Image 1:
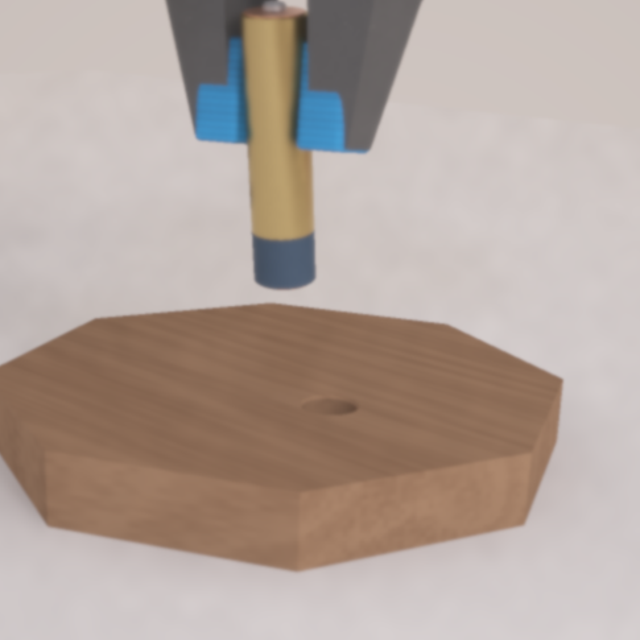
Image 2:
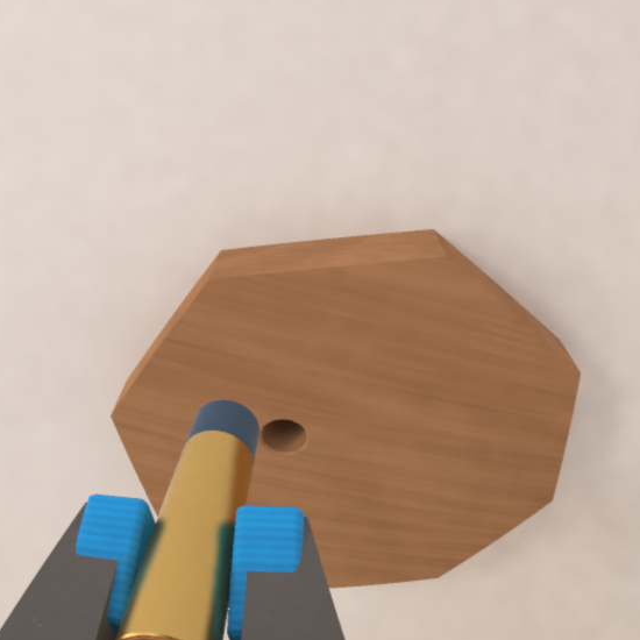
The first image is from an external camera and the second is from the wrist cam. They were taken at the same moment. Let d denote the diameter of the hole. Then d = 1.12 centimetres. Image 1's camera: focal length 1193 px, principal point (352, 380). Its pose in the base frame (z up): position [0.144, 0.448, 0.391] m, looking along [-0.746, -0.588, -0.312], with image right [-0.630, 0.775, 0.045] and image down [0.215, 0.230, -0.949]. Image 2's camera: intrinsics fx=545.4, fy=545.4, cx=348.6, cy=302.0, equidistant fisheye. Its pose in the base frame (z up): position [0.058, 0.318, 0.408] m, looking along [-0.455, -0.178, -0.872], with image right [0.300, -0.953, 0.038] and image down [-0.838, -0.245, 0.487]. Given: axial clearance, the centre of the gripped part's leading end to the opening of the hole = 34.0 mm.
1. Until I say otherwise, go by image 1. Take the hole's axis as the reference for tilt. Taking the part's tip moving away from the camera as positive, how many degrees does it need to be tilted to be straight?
-8°
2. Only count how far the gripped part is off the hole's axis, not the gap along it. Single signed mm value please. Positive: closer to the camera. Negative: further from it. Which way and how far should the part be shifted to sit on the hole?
-33.5
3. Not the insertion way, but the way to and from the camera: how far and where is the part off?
33.5 mm too close to the camera
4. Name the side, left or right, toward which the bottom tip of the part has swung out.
right
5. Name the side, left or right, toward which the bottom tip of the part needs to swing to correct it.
left
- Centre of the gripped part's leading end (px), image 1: (285, 279)
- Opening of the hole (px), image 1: (329, 404)
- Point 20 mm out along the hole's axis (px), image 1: (333, 310)
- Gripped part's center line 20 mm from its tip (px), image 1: (280, 164)
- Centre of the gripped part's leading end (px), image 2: (227, 426)
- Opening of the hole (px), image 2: (284, 437)
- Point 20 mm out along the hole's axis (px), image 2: (279, 499)
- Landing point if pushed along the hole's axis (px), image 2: (250, 317)
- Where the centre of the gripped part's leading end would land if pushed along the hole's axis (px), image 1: (279, 465)
